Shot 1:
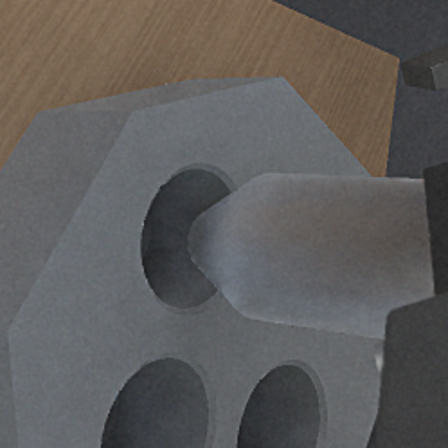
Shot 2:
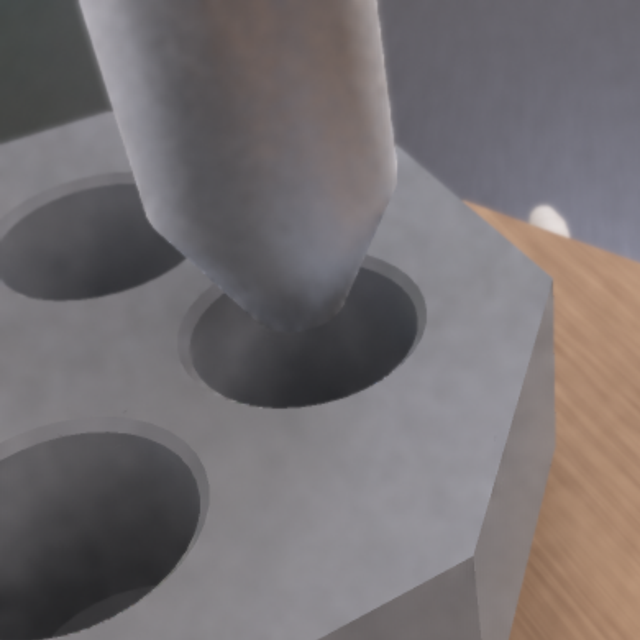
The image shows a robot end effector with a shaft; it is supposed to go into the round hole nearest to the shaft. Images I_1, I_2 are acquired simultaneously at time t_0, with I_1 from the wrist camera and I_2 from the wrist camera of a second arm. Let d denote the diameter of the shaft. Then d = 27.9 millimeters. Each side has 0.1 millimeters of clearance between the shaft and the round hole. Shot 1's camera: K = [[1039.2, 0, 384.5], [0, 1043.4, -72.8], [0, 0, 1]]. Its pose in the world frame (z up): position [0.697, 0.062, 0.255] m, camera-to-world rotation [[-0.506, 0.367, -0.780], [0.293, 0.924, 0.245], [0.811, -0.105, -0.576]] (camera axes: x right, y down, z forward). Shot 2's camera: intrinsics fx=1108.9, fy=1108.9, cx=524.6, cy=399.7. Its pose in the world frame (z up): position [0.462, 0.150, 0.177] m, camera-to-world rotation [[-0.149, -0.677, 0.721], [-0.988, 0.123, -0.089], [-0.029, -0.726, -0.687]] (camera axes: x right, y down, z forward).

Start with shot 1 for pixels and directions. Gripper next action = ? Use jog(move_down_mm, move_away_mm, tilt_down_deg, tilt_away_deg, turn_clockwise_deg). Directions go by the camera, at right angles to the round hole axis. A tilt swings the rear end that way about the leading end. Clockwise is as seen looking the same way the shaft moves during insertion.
jog(-0.1, 0.0, 0, 0, 0)

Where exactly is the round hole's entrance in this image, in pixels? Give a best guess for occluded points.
[196, 238]

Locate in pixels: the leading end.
[207, 239]

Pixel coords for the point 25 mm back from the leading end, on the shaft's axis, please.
[299, 248]

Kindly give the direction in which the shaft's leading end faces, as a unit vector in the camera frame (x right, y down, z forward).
[-0.81, 0.10, 0.58]

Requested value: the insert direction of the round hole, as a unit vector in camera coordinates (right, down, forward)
[-0.81, 0.10, 0.58]

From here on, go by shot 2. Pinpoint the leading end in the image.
[298, 301]

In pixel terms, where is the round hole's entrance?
[303, 322]

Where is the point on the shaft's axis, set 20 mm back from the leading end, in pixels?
[266, 157]

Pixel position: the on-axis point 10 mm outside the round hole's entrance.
[288, 256]

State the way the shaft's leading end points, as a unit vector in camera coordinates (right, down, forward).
[0.03, 0.73, 0.69]

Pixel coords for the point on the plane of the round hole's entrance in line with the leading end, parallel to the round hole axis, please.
[302, 322]

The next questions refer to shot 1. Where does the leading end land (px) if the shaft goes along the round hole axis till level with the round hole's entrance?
[196, 238]
